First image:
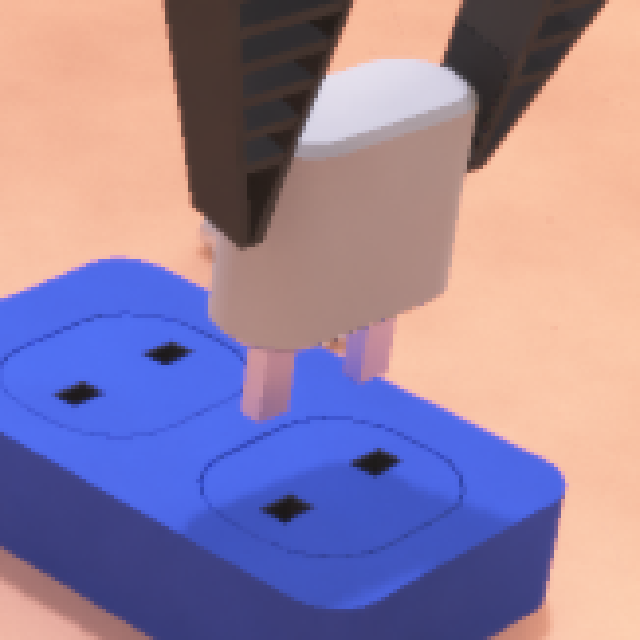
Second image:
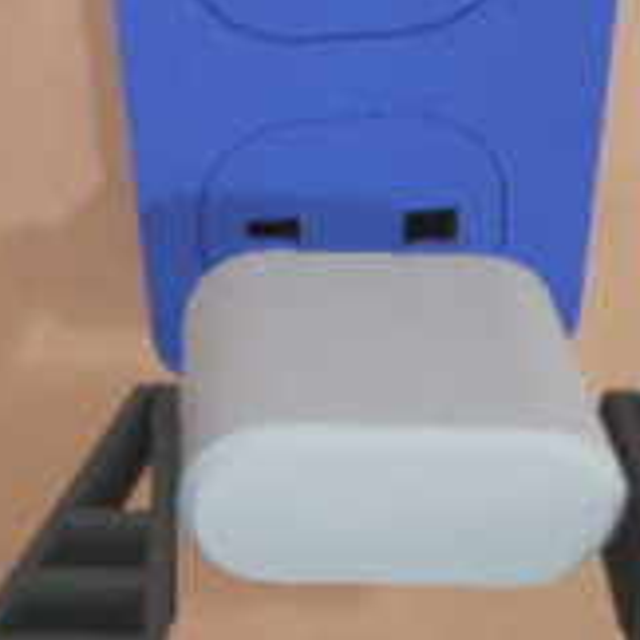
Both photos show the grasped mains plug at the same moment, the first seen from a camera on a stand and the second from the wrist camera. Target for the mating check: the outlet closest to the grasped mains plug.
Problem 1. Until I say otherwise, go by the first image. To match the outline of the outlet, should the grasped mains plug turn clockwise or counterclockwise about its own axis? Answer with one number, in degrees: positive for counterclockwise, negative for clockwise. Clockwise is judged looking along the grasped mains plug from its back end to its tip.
5.3
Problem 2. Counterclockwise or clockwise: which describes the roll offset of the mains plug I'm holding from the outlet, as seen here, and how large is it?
Clockwise, 5.3°.
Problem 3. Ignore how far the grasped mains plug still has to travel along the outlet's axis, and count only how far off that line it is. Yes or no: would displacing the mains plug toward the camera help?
Yes
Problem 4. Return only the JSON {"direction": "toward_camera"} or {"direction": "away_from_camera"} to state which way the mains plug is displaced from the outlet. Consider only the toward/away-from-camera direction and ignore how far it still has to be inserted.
{"direction": "away_from_camera"}
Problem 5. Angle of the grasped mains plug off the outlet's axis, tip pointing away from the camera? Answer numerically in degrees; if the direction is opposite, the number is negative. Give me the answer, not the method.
0.6
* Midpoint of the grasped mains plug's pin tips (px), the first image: (314, 394)
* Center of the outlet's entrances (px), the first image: (332, 484)
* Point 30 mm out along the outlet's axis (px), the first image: (356, 318)
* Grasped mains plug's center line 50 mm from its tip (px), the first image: (355, 105)
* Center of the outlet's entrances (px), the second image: (351, 231)
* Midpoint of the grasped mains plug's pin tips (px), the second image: (354, 252)
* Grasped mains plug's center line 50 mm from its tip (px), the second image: (401, 514)
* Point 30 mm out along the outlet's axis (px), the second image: (375, 351)
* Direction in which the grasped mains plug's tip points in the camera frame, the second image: [0.01, -0.58, 0.81]
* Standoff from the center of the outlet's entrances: 14.6 mm
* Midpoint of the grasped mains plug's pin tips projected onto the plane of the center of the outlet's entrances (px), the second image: (343, 199)
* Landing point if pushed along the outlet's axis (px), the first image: (303, 473)
